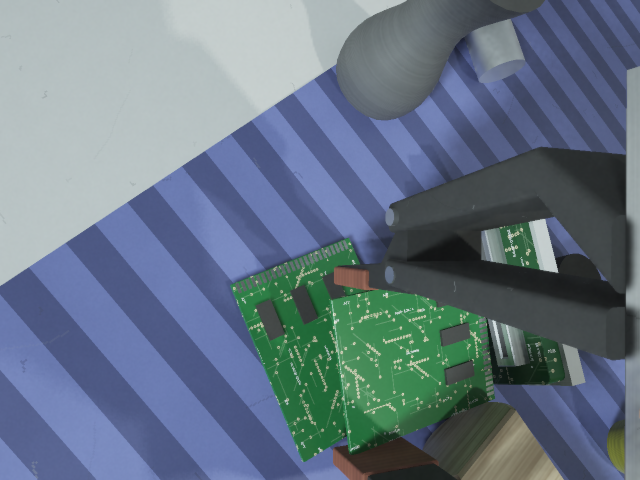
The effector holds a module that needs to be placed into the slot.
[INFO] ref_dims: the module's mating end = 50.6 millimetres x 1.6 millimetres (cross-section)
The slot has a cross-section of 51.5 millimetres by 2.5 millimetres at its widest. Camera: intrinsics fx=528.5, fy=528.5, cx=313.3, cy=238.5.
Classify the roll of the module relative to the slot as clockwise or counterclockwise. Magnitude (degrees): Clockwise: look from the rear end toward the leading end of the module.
Clockwise, 13°
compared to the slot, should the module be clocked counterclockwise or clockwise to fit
counterclockwise
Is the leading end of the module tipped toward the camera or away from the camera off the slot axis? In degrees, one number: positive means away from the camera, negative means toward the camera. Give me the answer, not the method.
+2
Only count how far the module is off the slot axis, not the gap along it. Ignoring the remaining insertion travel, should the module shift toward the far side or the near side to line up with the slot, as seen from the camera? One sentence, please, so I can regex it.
It should shift toward the near side.
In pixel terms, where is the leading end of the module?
(486, 332)
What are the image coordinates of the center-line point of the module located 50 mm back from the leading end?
(378, 366)
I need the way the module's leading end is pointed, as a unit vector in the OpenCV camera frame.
[0.87, -0.14, 0.47]
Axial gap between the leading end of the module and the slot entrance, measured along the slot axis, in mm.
2.1 mm
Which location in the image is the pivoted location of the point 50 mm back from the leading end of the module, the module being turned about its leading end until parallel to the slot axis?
(372, 353)
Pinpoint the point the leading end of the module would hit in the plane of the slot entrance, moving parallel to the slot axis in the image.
(490, 331)
